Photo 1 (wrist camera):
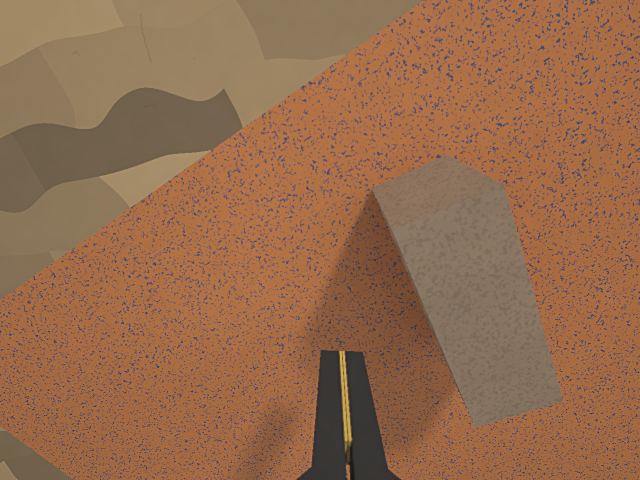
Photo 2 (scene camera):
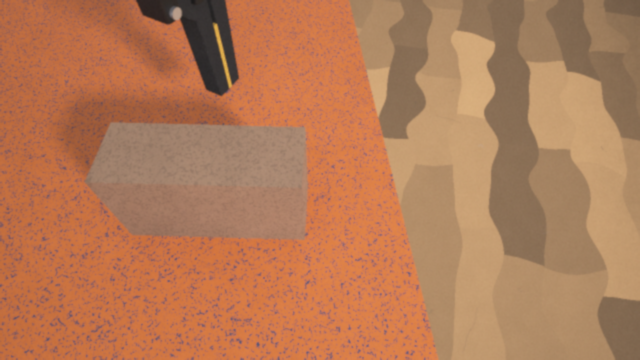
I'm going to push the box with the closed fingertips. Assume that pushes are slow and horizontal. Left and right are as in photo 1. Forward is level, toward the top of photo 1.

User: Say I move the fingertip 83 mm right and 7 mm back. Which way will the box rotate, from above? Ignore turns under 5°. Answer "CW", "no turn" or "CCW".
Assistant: CCW
